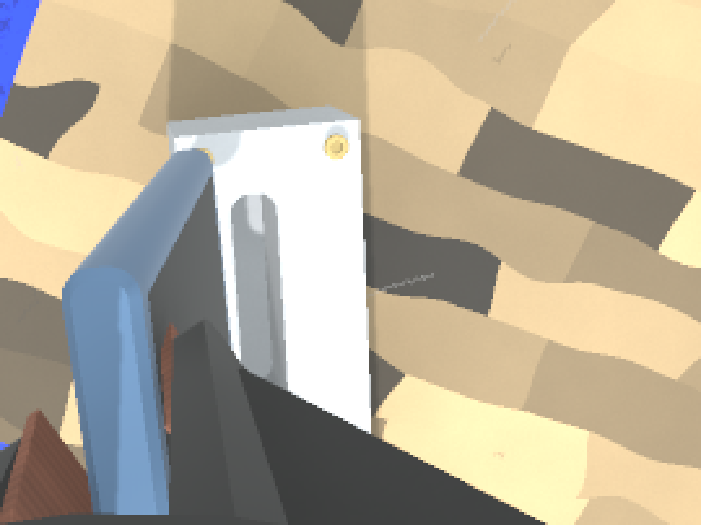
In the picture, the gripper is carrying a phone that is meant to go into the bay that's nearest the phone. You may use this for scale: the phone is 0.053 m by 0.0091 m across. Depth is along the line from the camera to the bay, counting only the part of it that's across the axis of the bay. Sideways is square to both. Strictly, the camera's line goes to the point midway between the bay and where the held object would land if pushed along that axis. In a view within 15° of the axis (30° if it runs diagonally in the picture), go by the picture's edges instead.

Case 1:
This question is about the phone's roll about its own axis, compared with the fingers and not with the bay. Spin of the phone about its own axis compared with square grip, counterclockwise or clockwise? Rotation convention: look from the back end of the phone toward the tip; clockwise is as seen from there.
Clockwise
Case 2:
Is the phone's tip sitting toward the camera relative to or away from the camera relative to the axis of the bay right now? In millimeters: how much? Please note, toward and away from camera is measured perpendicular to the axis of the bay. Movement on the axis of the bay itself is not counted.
Toward, 19.7 mm
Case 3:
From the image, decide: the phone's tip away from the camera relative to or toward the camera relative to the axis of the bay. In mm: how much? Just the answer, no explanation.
Toward, 19.7 mm
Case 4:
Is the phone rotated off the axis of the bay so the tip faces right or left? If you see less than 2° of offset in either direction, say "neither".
Right
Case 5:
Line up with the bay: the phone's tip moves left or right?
Right
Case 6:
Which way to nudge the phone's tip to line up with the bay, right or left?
Right
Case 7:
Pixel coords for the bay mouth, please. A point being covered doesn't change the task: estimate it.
[260, 310]
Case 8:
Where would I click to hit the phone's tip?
[203, 279]
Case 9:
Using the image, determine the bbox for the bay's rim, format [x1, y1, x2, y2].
[231, 193, 288, 419]
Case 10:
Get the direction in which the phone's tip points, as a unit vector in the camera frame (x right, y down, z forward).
[0.15, -0.28, 0.95]
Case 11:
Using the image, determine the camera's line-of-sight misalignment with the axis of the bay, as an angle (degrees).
18°
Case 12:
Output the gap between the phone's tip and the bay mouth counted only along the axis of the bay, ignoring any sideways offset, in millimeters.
28.5 mm
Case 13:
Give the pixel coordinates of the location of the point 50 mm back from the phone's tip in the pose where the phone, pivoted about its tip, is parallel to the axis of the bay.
[229, 360]
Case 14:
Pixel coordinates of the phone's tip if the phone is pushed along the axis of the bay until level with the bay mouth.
[192, 248]
